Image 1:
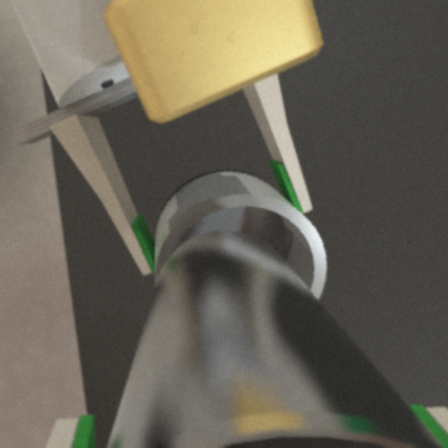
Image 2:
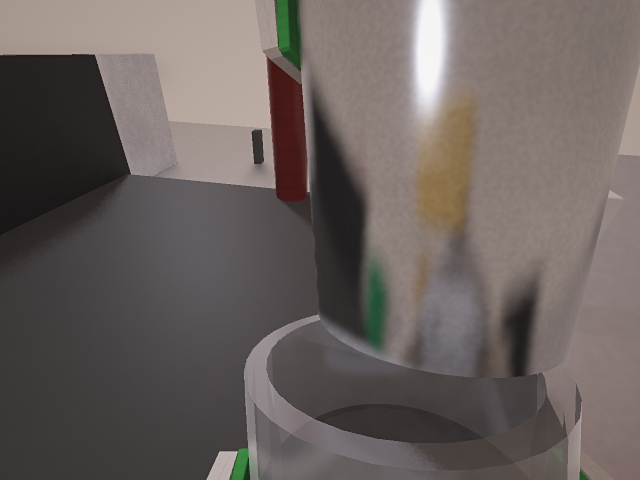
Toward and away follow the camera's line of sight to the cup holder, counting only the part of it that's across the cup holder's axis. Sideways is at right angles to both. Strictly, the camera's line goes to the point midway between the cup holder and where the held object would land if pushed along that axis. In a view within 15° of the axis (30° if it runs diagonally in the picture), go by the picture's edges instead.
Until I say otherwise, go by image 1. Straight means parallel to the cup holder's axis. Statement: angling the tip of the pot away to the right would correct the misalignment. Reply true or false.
false

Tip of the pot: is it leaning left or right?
Right.

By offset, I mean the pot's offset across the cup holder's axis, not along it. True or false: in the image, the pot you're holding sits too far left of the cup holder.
True

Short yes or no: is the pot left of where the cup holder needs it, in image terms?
Yes

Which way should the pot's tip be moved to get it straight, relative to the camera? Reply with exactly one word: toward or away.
toward

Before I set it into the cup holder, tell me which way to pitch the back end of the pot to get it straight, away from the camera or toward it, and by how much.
Away from the camera by 3°

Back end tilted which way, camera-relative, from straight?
Toward the camera.
